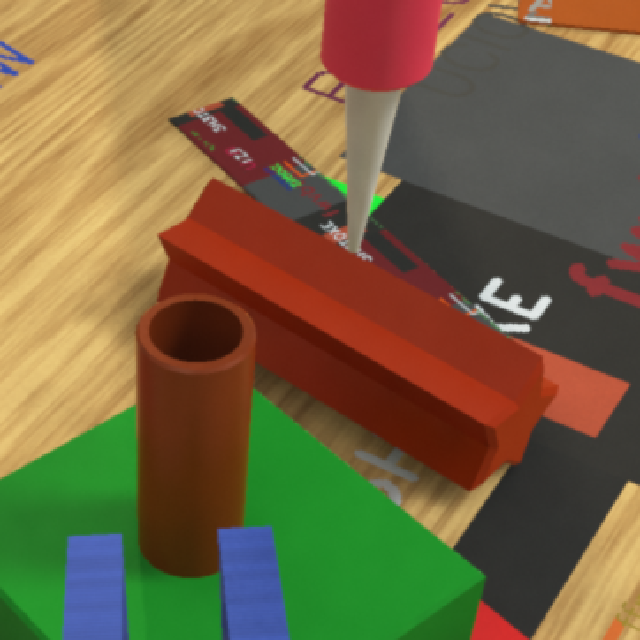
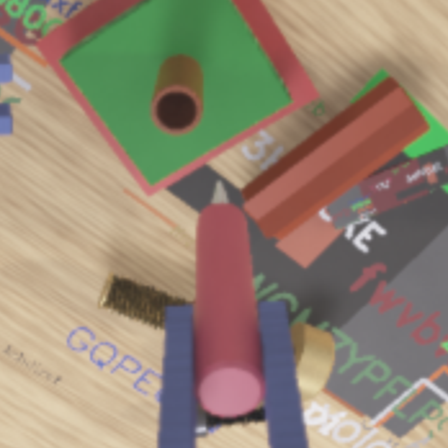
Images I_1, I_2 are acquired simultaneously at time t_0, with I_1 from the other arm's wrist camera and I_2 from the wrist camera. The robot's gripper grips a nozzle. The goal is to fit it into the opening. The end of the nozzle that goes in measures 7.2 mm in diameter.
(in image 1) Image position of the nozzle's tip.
(353, 249)

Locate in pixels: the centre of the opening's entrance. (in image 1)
(195, 330)

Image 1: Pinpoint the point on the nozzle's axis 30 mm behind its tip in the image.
(379, 36)

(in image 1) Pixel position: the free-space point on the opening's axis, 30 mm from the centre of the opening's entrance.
(201, 116)

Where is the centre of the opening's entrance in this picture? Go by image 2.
(176, 110)

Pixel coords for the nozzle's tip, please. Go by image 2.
(219, 183)

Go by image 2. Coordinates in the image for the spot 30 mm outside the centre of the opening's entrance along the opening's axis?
(172, 147)

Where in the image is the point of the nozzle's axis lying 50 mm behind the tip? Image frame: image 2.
(223, 269)

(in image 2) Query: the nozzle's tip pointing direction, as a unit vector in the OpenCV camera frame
[-0.03, -0.51, 0.86]

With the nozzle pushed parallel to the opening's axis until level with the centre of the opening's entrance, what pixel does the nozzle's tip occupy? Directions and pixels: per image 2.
(219, 182)

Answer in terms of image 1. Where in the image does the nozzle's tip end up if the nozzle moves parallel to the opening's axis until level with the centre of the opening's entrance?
(352, 257)

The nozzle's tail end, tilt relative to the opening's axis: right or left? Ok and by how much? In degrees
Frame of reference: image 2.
0 degrees

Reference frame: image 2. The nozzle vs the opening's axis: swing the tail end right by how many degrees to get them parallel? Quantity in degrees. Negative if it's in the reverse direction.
0

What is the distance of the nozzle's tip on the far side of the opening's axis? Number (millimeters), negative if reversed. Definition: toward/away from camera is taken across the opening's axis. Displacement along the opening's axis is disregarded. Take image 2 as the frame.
21

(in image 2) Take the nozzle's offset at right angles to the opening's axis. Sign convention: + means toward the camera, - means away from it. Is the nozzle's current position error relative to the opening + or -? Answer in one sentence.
The error is -.

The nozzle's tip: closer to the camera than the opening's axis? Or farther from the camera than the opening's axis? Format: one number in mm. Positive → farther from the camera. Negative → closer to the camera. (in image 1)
16

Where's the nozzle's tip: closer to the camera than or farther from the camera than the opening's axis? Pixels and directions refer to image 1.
farther

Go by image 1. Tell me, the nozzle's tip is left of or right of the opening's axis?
right
